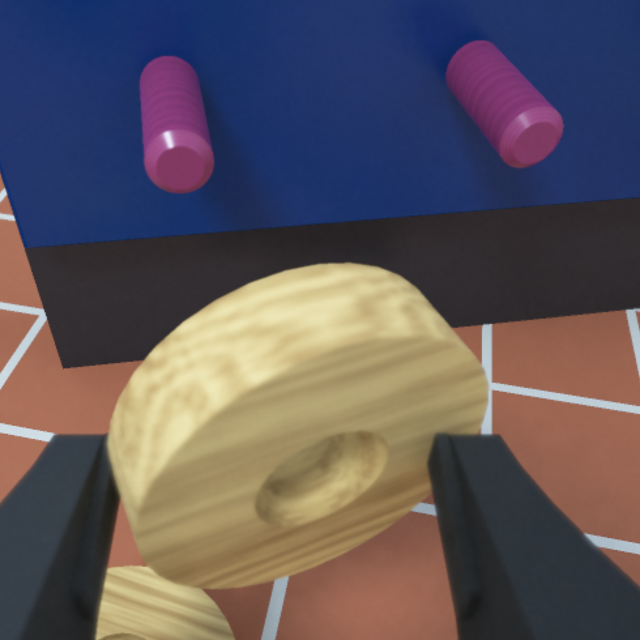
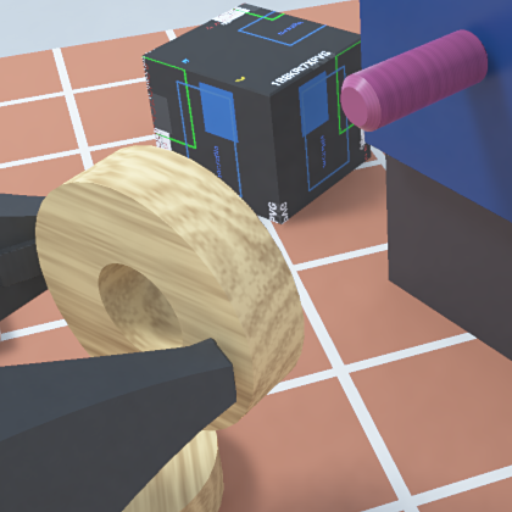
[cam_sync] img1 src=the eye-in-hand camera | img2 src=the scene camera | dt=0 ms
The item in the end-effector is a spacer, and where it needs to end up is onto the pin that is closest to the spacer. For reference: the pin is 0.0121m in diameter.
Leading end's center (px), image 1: [281, 406]
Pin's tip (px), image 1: [180, 168]
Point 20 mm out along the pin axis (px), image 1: [188, 235]
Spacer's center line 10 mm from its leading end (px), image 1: [311, 460]
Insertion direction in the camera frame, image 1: [-0.16, -0.73, 0.66]
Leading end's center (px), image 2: [194, 270]
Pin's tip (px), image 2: [353, 106]
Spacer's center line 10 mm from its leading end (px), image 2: [154, 301]
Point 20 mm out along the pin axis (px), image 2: [274, 141]
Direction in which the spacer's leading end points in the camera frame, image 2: [0.56, -0.49, 0.67]
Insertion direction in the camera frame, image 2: [0.74, -0.40, 0.54]
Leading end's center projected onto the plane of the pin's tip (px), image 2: [389, 174]
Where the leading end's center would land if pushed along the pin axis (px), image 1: [240, 219]
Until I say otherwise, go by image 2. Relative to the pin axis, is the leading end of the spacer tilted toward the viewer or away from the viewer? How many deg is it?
11° away
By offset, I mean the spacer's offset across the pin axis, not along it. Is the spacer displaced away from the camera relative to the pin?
No
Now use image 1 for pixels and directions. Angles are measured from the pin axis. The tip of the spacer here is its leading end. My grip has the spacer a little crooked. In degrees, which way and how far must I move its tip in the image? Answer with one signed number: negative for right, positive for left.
-14°
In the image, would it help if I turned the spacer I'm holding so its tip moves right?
Yes
